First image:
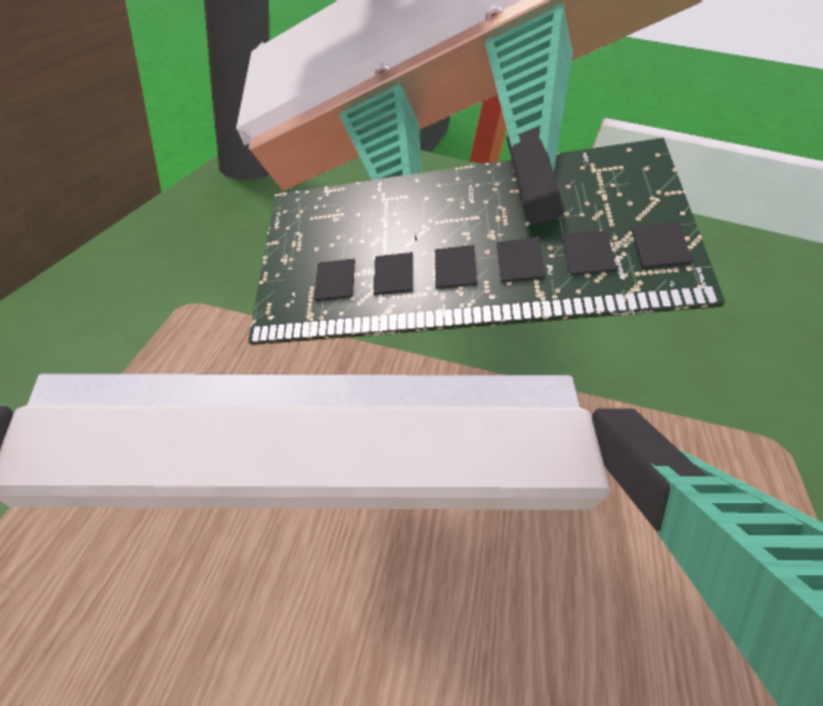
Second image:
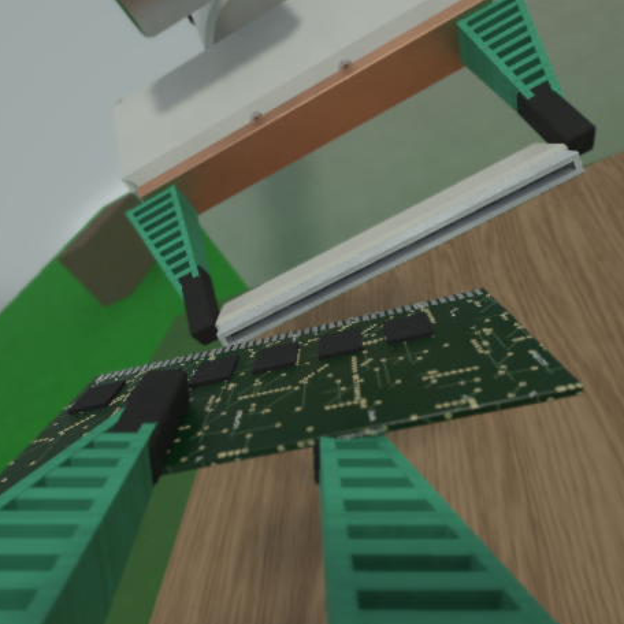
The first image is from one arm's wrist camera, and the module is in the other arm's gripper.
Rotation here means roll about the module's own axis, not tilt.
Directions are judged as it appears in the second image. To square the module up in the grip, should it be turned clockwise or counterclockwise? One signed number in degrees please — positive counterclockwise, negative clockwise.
-15
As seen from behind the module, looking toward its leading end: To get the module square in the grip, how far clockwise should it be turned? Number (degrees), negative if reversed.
15
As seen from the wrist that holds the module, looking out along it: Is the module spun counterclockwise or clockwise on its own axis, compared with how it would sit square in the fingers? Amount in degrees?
Counterclockwise, 15 degrees
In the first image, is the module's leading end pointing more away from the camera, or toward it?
Toward
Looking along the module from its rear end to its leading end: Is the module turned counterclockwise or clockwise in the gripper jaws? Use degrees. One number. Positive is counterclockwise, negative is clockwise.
15
